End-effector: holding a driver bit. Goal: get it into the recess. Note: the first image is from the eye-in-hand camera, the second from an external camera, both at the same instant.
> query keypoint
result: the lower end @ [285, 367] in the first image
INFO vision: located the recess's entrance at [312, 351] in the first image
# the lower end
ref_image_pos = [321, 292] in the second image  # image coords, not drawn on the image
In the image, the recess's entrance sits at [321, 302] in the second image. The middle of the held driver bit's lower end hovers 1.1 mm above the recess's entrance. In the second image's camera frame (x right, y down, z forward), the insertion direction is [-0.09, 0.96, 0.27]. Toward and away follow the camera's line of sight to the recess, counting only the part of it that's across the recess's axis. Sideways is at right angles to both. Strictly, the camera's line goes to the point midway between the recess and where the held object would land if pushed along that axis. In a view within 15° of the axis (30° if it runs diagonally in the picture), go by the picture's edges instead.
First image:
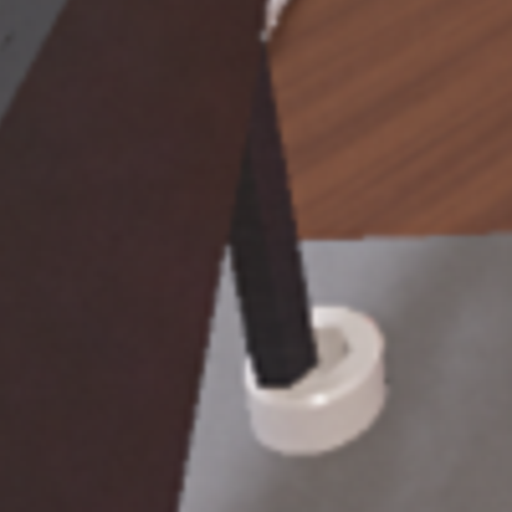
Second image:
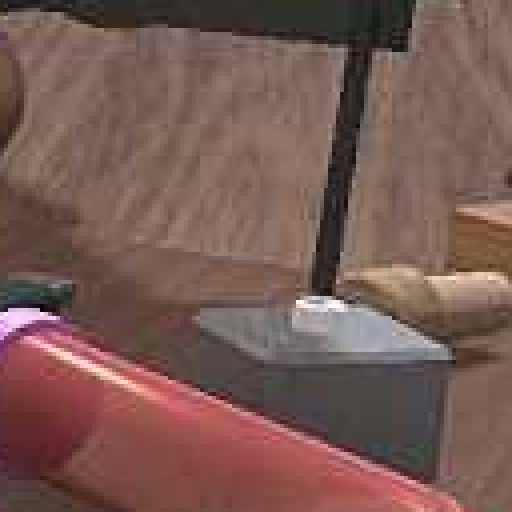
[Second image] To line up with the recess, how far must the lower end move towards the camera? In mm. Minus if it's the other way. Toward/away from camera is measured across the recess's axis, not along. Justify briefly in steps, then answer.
The second image: lower end at [321, 292], recess at [321, 302]
The first image: lower end at [285, 367], recess at [312, 351]
Let g be the gap along the axis, d the offset away from the second image's camera, and s the offset to the right in the second image
s ≈ -0.2 mm
In the second image it looks 1.7 mm out along the axis: 0.97 g + 0.23 d = 1.7
In the first image it looks -1.8 mm across the axis (right is positive): -0.73 d - 0.68 s = -1.8
Solving: g = 1.1 mm, d = 2.7 mm
=> 2.7

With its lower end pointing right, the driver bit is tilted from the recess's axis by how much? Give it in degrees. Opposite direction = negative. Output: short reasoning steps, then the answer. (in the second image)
Lower end at [321, 292]
30 mm back along its center line: [349, 118]
If it were straight, that would be at [341, 117]
The difference has a component of 7.8 px right
At about 6.05 px/mm, that's 7.8 / 6.05 = 1.3 mm
Its top leans asin(1.3 / 30) = 2° that way, so its lower end points left
=> -2

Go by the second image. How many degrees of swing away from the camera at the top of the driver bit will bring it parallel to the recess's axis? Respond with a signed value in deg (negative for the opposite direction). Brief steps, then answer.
If it were straight, the driver bit would be seen about 77° from end-on
It's seen about 77° from end-on
Its top leans 77 - 77 = 0°
=> 0

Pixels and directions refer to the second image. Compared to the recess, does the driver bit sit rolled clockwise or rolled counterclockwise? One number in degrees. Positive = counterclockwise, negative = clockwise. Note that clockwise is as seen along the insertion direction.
-6

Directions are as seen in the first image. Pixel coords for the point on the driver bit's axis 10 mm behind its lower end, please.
[263, 247]

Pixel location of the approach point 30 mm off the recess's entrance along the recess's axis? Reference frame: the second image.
[341, 126]

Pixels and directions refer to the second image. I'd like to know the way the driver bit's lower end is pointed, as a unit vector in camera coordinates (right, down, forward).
[-0.13, 0.95, 0.27]

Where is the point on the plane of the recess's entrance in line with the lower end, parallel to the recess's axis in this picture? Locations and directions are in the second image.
[320, 299]

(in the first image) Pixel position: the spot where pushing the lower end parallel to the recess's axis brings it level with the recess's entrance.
[286, 380]

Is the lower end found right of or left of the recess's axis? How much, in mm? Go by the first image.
1.8 mm left

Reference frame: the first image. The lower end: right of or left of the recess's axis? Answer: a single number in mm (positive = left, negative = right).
1.8
